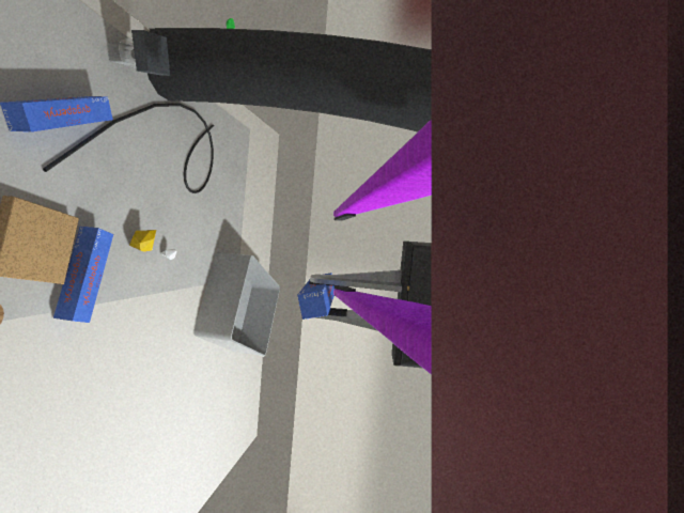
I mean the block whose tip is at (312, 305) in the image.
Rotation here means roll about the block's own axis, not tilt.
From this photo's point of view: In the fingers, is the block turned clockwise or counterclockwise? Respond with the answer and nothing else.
Counterclockwise
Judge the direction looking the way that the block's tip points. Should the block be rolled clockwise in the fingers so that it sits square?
No
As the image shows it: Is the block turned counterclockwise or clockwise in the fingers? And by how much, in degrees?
Counterclockwise, 15°
